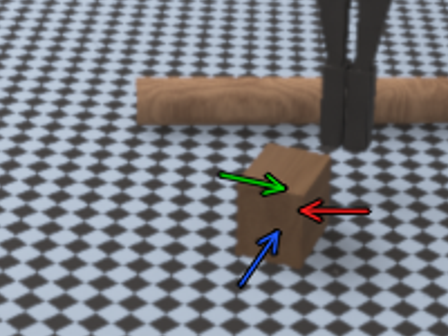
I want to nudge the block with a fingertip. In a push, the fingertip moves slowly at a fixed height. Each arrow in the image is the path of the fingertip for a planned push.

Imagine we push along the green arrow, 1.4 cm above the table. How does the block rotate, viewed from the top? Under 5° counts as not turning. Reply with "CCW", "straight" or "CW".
CW
